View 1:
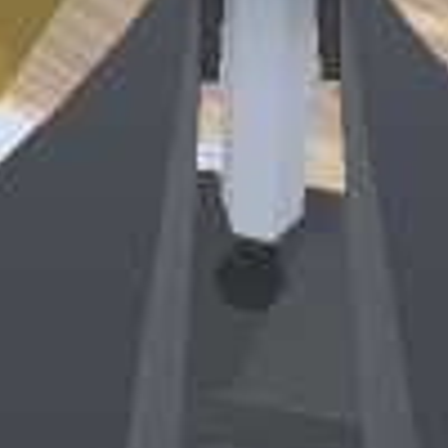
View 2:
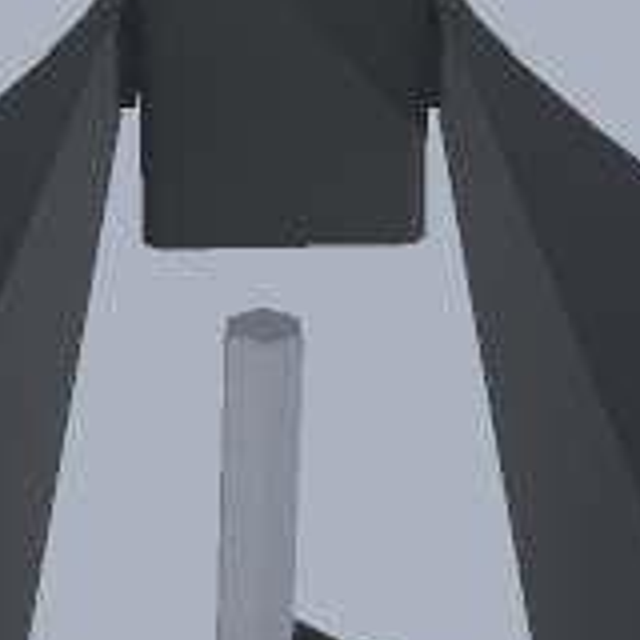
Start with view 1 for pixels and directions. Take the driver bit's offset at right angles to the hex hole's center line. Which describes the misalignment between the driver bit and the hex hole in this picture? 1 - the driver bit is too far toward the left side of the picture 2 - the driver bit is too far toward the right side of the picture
2
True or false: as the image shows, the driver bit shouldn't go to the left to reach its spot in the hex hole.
False
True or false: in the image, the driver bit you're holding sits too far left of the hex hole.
False
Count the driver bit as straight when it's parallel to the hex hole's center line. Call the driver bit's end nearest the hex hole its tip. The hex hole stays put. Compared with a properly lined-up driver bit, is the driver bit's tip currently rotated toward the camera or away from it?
The tip is rotated 2° toward the camera.
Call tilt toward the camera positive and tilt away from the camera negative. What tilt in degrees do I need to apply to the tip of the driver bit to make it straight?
-2°
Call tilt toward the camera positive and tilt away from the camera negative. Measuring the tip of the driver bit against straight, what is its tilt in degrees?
+2°
